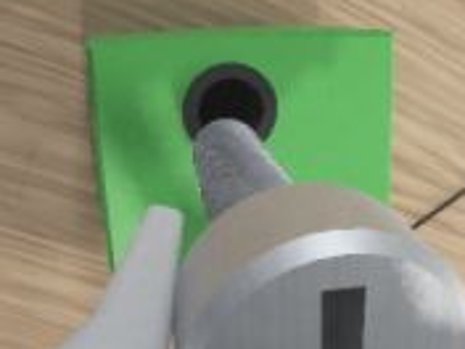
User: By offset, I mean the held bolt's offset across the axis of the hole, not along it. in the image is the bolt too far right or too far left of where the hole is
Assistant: too far left

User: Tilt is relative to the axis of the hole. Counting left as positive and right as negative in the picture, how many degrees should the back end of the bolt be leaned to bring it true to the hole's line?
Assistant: -6°

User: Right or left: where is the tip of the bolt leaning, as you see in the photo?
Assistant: right

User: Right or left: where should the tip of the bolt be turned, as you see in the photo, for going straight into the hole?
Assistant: left

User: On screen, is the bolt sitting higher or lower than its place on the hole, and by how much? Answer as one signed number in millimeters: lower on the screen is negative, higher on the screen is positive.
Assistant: -10.0 mm
